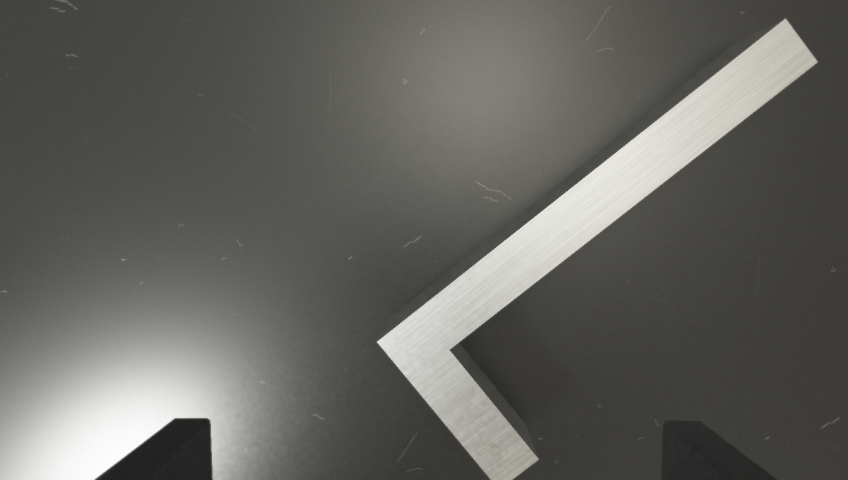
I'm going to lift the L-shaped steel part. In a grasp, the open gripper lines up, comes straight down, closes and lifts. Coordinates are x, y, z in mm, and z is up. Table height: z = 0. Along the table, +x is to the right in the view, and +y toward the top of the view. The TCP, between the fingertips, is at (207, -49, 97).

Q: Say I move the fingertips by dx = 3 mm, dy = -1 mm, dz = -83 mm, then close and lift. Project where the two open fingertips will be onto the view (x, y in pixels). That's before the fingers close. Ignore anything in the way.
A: (317, 351) and (572, 351)

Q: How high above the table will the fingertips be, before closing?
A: 15 mm

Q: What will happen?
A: It's held firmly, and lifts cleanly.

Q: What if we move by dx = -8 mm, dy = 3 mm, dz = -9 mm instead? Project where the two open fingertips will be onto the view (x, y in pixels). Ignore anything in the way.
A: (190, 431) and (605, 433)

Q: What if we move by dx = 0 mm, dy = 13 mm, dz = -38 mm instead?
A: (268, 343) and (604, 344)

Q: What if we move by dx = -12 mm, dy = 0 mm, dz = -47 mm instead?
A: (232, 383) and (545, 385)

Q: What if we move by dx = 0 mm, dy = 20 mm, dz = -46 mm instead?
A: (276, 310) and (596, 311)

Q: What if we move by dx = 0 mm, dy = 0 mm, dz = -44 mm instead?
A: (276, 387) and (595, 388)

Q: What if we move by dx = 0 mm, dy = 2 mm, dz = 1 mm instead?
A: (209, 462) and (664, 466)

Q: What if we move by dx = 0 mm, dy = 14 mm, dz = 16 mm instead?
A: (169, 432) and (705, 436)
